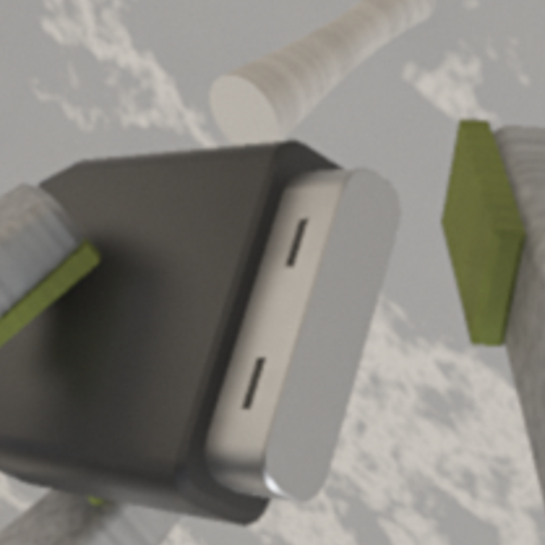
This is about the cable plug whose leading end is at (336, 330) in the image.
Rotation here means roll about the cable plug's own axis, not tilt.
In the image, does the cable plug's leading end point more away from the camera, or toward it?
Toward

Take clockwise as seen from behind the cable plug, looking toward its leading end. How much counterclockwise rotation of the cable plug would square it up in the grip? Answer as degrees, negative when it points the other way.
+22
